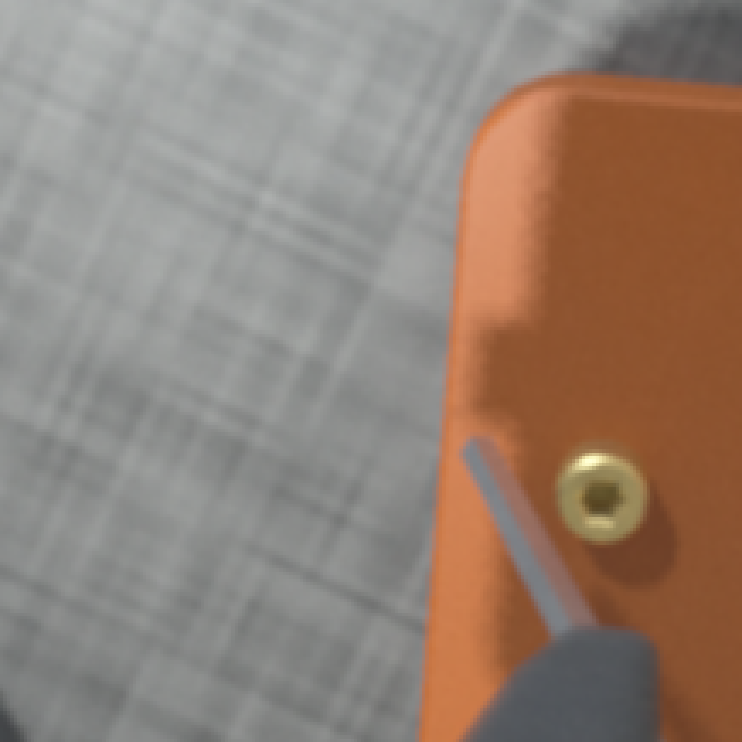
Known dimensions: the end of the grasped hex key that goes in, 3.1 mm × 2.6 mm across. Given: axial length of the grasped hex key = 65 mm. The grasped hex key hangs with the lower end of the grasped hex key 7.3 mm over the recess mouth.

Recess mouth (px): [601, 502]
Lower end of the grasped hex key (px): [479, 451]
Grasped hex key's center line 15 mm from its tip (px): [524, 535]
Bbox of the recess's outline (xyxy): [580, 482, 623, 521]
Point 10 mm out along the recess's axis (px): [597, 558]
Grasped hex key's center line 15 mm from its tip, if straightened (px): [458, 538]
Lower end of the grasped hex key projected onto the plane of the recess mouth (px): [488, 414]
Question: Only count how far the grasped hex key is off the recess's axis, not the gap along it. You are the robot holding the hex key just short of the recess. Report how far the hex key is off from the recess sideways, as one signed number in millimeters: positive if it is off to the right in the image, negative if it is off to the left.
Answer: -10.0 mm
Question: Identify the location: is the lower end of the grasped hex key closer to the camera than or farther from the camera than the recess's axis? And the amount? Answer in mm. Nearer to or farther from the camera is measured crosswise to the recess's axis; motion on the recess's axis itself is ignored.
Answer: 5.8 mm closer
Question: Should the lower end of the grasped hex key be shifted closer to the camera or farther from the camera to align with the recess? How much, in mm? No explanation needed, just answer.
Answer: 5.8 mm farther
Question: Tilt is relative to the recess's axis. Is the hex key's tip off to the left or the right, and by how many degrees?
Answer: The left, 17°
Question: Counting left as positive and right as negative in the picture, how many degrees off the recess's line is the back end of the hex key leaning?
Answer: -17°
